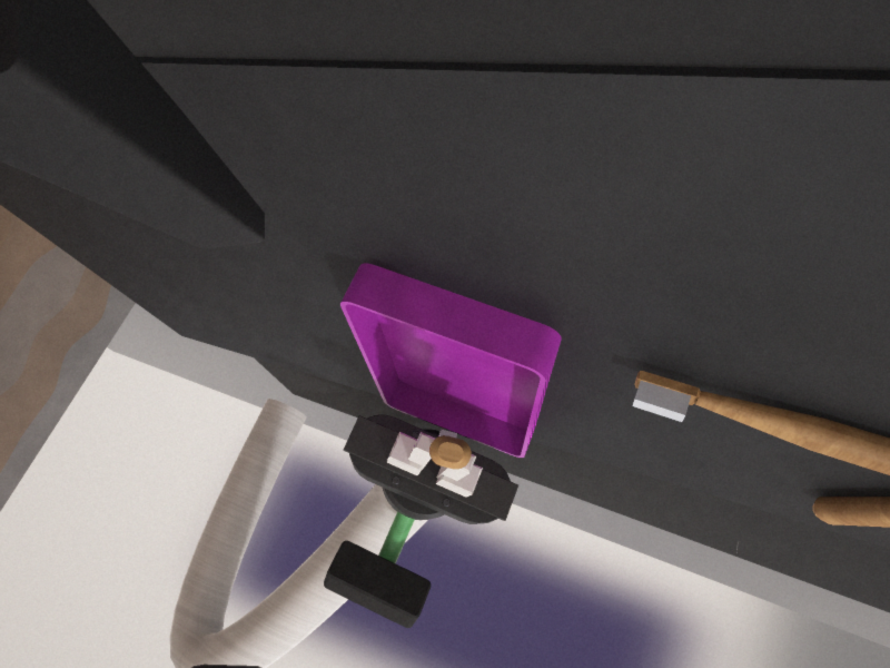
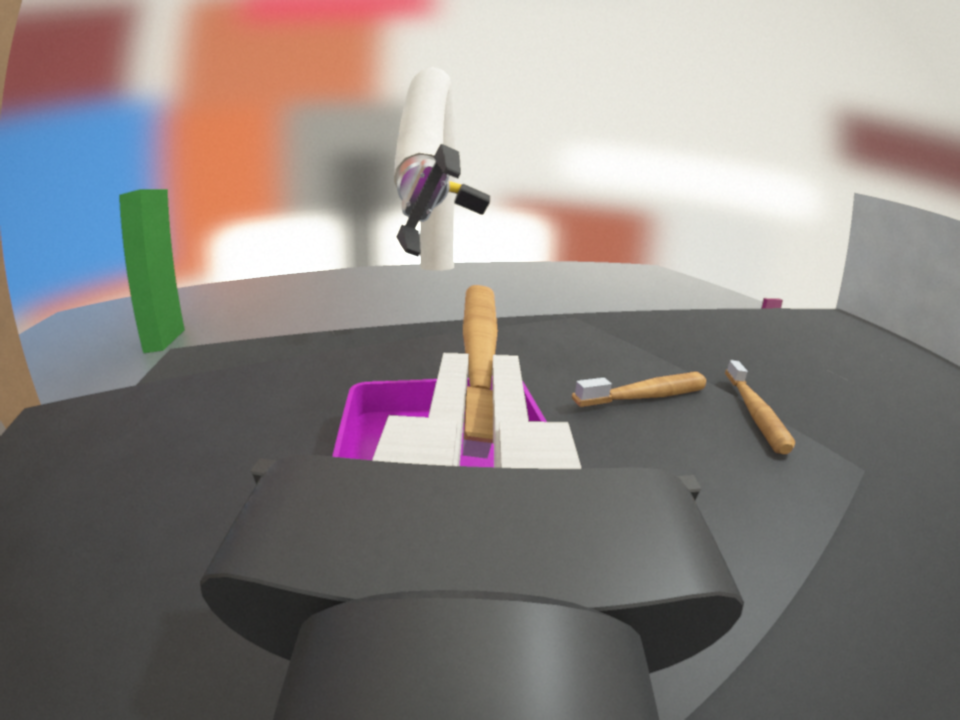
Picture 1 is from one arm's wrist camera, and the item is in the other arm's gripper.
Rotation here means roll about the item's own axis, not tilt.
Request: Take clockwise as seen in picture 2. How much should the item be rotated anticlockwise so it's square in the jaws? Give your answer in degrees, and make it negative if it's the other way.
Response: +9.0
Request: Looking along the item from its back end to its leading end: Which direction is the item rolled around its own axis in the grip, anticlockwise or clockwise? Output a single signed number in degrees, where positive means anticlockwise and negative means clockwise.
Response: -9.0
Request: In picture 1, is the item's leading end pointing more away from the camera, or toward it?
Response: Toward
